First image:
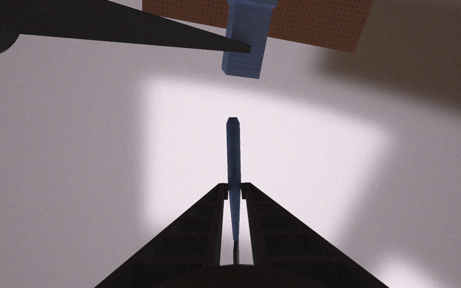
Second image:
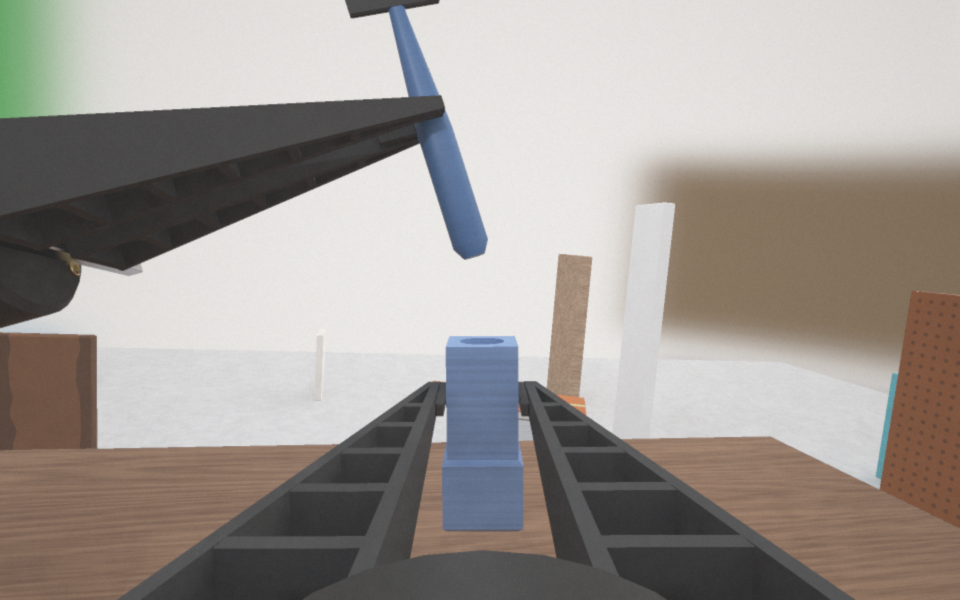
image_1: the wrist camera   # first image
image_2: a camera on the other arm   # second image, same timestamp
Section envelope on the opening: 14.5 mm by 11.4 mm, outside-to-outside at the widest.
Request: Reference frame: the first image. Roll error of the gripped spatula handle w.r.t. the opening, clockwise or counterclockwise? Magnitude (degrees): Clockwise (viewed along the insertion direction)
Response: 13.4° counterclockwise

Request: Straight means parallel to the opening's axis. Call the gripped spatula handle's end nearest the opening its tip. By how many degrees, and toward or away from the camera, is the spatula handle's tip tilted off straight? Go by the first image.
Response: 15.5 degrees, away from the camera.

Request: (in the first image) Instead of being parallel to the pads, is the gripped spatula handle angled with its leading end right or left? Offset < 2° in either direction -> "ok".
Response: ok

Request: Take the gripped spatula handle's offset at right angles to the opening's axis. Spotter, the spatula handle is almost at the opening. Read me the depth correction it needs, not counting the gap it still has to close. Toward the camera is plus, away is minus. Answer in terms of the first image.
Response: -2 mm

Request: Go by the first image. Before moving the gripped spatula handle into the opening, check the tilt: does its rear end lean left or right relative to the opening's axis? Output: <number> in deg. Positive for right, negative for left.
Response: 10.7

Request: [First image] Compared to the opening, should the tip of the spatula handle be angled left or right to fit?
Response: Right.
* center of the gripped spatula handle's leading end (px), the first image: (232, 117)
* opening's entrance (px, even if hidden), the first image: (239, 73)
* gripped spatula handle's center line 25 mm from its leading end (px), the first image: (233, 155)
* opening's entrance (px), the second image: (482, 341)
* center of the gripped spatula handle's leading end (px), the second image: (474, 256)
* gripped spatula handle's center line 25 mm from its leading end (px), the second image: (451, 182)
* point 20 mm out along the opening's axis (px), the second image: (481, 279)
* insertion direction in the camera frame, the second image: [0.01, 0.99, 0.10]
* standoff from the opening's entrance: 27 mm
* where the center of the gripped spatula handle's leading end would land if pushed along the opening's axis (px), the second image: (475, 341)
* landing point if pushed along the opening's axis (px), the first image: (239, 74)
